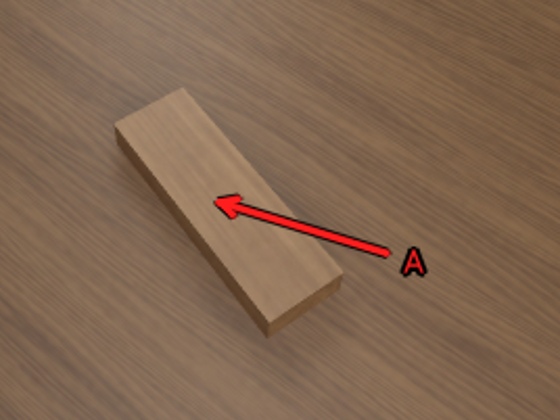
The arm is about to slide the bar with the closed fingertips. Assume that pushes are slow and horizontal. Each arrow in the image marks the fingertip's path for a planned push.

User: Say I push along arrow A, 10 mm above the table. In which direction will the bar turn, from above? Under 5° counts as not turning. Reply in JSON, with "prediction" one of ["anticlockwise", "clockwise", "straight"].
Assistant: {"prediction": "clockwise"}
